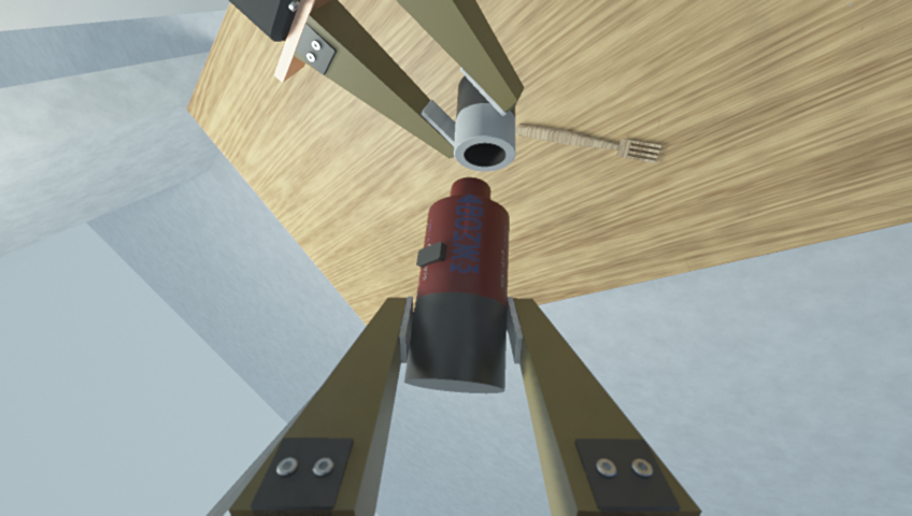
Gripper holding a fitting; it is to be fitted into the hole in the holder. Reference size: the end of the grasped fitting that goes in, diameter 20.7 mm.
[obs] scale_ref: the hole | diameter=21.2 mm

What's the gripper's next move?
Swing the fitting's tail end 7 degrees away from the camera, pivoting on its tip. Shift the fitting 6.3 mm right and 9.3 mm towards the camera. Then push it straight in.
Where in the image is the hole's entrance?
(484, 155)
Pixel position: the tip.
(471, 188)
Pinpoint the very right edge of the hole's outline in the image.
(506, 156)
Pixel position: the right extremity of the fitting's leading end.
(490, 190)
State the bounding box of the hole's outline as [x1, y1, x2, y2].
[463, 142, 506, 167]
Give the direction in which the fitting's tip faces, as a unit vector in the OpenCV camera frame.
[0.09, -0.90, 0.43]
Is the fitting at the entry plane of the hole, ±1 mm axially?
no
